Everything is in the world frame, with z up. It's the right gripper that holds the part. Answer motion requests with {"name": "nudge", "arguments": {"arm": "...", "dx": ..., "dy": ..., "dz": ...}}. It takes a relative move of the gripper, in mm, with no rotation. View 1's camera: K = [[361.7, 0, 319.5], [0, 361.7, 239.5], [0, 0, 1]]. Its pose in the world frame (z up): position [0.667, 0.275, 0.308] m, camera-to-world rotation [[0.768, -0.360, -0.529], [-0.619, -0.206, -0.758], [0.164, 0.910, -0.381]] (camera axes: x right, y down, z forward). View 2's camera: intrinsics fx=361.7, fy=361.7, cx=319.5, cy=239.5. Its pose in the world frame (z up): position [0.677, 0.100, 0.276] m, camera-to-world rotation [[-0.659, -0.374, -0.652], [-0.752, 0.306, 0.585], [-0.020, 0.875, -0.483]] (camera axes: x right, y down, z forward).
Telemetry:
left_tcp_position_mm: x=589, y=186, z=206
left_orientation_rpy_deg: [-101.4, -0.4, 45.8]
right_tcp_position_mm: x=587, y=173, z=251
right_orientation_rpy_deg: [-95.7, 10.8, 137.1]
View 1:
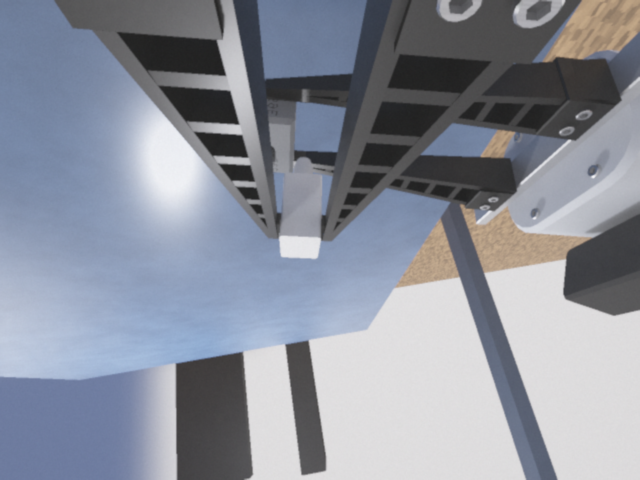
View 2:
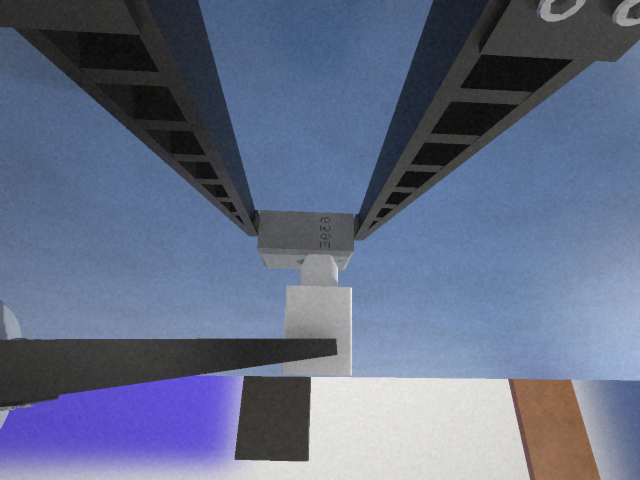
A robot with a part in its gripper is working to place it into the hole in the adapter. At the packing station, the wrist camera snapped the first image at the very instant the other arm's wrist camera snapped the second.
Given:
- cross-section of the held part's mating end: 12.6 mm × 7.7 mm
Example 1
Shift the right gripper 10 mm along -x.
{"name": "nudge", "arguments": {"arm": "right", "dx": -10, "dy": 0, "dz": 0}}

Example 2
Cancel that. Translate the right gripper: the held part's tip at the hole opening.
{"name": "nudge", "arguments": {"arm": "right", "dx": -10, "dy": 12, "dz": -5}}
